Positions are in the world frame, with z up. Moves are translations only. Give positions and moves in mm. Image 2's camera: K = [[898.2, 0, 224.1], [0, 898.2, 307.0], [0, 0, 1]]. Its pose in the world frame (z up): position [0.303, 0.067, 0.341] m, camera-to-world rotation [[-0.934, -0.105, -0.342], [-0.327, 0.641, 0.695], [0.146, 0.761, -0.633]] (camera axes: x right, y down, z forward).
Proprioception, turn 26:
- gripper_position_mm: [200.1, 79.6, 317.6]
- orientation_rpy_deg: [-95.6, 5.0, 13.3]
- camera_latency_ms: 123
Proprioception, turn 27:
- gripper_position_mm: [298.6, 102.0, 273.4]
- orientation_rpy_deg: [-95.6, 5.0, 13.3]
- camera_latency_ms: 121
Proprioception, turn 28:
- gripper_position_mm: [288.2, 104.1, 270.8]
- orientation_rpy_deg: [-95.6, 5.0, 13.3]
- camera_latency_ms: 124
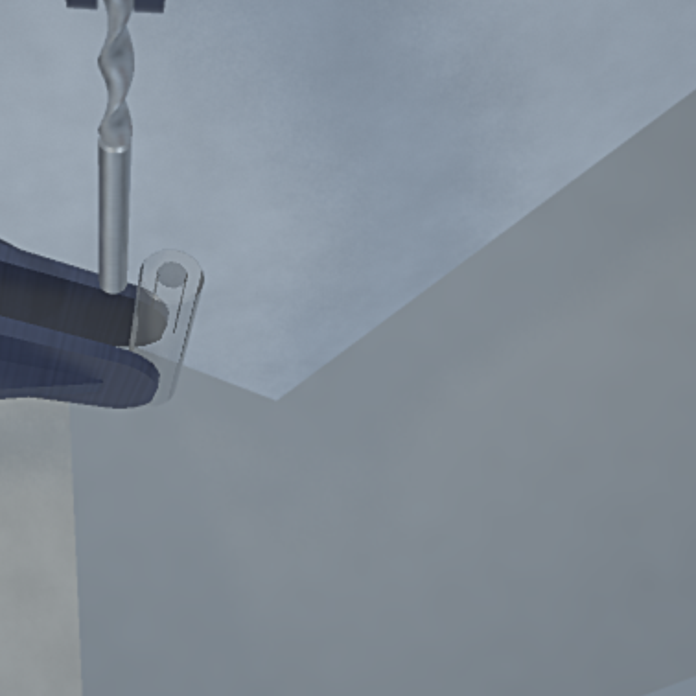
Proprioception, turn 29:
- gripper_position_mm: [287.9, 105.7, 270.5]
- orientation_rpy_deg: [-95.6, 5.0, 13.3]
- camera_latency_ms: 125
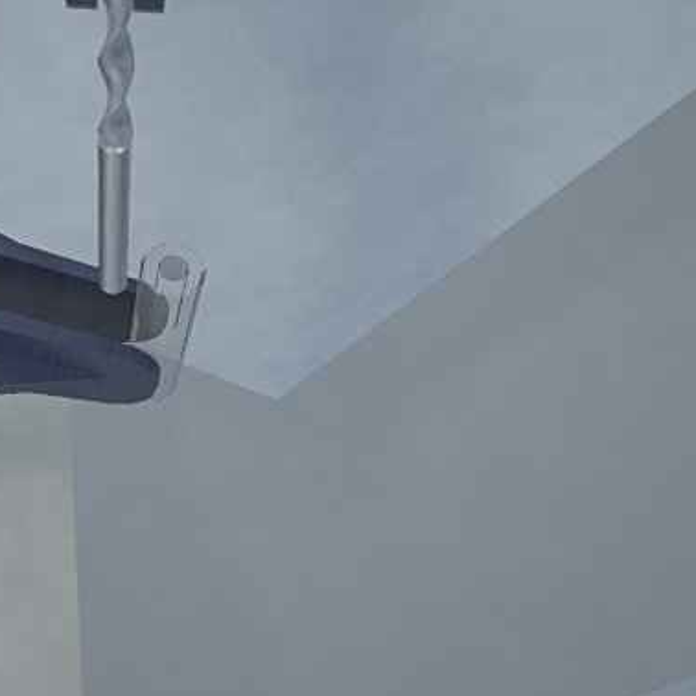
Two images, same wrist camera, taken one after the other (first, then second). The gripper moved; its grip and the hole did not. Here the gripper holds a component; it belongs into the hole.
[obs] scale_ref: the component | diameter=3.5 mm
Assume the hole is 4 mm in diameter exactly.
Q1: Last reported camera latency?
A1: 125 ms
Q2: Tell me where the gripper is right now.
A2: [287.9, 105.7, 270.5]
